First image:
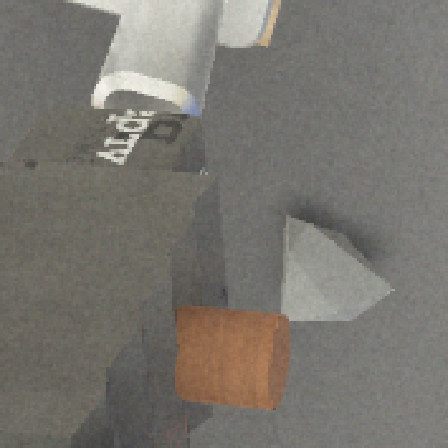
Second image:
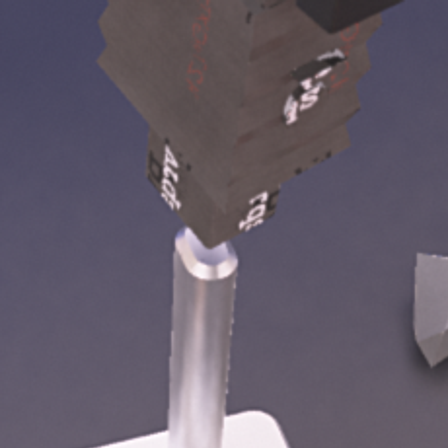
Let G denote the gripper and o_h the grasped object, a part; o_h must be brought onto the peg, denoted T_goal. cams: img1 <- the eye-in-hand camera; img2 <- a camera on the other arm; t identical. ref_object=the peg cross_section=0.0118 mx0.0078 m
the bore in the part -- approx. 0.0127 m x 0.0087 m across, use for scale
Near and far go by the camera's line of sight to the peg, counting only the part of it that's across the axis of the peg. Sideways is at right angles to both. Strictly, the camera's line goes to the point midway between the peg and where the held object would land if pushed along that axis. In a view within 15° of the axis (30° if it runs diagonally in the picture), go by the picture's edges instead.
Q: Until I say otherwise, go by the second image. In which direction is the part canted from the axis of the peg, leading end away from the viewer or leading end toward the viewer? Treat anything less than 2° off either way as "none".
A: Away
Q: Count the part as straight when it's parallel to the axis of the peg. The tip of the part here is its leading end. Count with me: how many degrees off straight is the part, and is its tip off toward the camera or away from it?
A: 8.5 degrees, away from the camera.
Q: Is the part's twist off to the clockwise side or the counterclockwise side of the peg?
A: counterclockwise
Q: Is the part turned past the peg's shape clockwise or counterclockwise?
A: counterclockwise
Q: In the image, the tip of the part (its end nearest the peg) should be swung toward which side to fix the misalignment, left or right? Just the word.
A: right
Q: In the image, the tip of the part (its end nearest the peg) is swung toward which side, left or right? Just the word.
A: left
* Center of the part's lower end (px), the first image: (131, 162)
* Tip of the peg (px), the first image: (144, 115)
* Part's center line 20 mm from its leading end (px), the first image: (62, 269)
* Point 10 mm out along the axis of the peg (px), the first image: (130, 163)
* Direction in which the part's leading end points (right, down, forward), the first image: [0.15, -0.58, 0.80]
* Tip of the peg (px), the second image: (206, 243)
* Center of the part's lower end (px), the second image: (209, 194)
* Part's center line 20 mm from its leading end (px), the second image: (223, 96)
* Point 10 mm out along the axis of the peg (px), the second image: (209, 192)
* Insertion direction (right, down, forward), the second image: [0.00, 0.54, 0.84]
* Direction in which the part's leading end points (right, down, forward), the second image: [-0.04, 0.41, 0.91]
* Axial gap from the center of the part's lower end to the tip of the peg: 9.6 mm
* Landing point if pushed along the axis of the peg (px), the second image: (206, 243)
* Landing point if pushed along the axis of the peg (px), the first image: (144, 115)
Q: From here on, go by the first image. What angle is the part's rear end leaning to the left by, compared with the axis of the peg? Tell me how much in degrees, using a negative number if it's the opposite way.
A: 9.0
